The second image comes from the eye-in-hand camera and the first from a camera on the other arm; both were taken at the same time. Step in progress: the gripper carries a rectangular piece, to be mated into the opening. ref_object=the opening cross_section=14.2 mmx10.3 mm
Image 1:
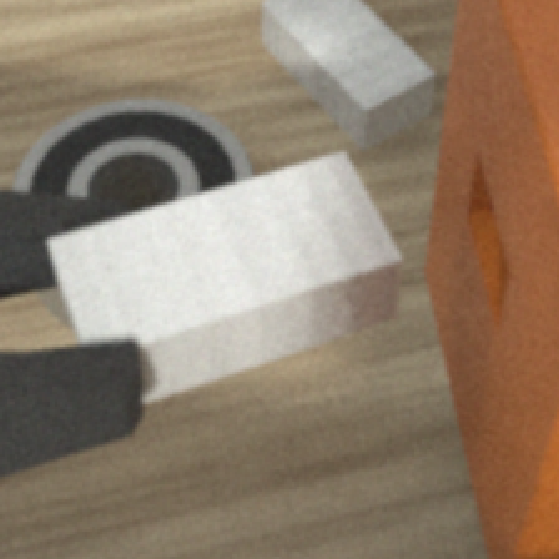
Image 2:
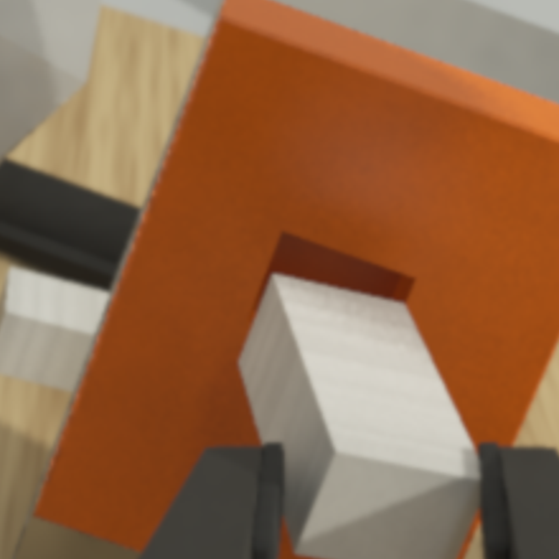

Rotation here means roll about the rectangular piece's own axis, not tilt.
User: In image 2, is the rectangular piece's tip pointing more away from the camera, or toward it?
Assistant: away

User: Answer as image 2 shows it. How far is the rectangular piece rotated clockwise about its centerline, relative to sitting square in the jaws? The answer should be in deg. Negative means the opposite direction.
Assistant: +21
